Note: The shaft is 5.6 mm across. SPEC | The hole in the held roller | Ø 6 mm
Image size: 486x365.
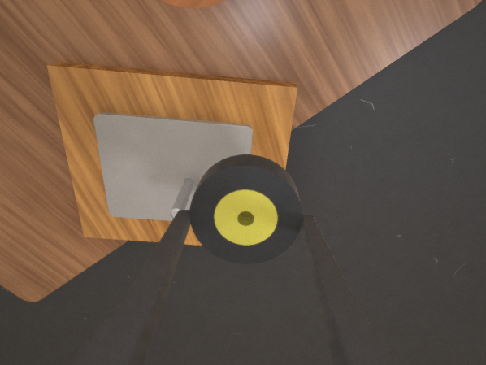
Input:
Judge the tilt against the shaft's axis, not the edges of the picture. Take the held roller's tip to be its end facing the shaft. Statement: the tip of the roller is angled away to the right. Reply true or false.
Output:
true
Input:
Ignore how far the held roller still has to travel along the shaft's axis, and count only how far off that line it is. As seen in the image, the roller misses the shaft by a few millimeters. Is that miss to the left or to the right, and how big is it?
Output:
To the right, 27.0 mm
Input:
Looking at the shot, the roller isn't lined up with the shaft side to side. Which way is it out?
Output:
Right
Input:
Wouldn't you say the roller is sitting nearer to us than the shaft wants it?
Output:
Yes
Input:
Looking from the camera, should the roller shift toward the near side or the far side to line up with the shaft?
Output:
Far side
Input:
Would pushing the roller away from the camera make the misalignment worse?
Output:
No
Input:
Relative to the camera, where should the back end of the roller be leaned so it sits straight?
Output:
Away from the camera
